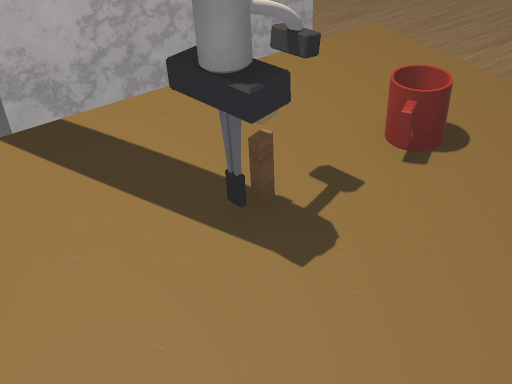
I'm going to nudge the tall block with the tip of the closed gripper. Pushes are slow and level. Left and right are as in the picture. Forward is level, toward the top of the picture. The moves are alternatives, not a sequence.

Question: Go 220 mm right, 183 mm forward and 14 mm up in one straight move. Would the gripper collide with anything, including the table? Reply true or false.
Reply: true

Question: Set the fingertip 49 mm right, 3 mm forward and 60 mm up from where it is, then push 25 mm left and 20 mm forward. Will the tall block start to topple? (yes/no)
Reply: yes

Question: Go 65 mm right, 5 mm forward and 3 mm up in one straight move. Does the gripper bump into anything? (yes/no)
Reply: yes

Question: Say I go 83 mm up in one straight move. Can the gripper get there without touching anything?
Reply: Yes

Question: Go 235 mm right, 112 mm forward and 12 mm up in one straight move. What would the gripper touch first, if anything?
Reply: The tall block
